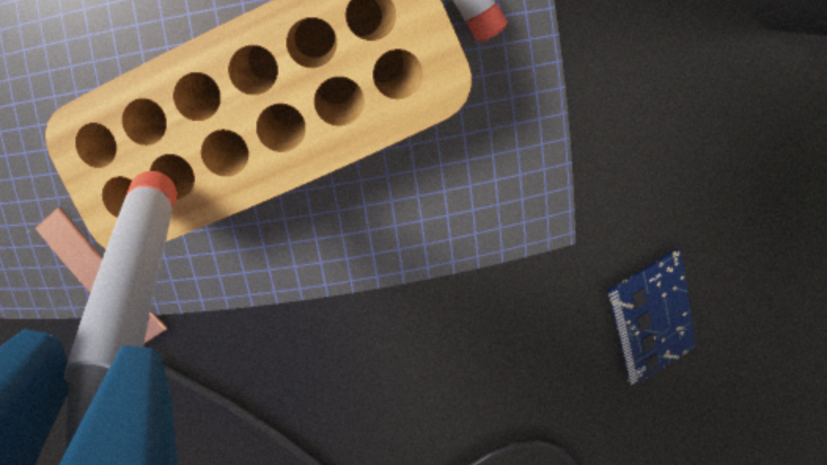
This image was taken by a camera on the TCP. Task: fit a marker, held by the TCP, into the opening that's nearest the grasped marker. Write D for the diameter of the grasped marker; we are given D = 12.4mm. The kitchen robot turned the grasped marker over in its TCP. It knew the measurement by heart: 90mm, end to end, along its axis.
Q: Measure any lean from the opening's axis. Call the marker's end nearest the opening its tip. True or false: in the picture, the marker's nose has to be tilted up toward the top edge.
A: False

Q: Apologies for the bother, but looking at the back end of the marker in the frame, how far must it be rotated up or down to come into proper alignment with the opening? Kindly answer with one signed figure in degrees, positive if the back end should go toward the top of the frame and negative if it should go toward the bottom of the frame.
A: +13°

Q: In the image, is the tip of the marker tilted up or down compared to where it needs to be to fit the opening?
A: up

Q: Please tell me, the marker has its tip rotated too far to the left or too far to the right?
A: Too far to the left.

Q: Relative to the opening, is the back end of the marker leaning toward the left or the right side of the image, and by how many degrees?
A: Toward the right side, 7 degrees

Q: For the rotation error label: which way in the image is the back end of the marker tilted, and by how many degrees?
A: Right, 7°

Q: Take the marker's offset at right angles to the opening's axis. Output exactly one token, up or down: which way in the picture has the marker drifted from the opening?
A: down

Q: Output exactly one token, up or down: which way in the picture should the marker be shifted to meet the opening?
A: up

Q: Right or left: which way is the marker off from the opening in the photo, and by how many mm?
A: Left, 4.0 mm

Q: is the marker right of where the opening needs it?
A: no
